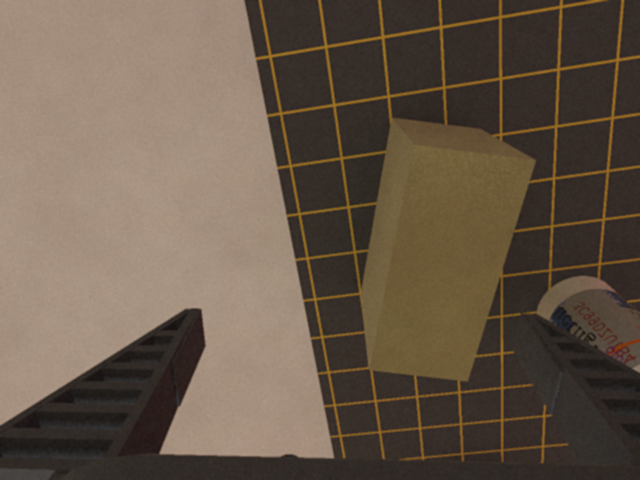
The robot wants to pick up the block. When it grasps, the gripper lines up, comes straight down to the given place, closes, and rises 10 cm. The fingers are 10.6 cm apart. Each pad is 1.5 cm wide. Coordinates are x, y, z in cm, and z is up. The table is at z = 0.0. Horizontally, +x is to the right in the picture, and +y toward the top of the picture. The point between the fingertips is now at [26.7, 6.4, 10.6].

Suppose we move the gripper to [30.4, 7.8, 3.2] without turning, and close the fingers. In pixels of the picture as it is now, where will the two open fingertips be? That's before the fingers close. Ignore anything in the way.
[319, 215] and [543, 218]

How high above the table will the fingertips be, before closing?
3.2 cm

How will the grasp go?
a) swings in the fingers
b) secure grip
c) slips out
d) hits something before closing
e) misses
b
